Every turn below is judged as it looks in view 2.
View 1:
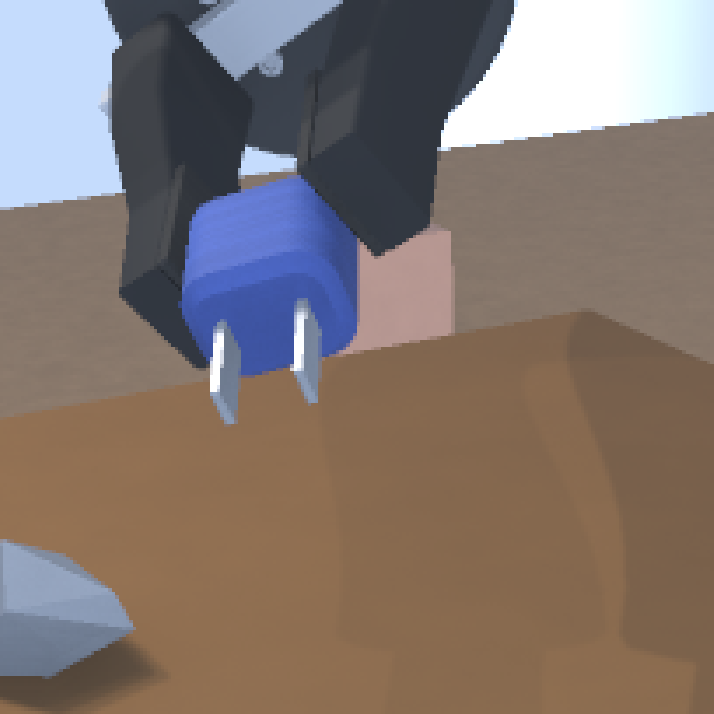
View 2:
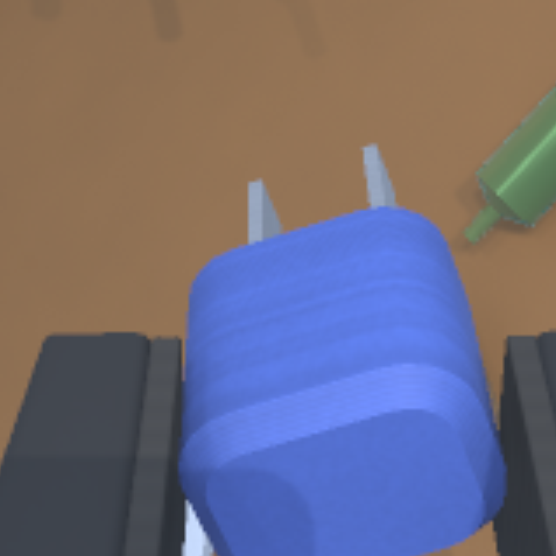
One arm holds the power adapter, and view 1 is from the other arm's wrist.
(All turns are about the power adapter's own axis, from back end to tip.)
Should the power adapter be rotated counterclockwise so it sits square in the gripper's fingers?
no

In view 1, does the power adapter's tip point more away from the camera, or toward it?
toward

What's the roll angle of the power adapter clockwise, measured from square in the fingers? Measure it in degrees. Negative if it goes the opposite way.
-19.4
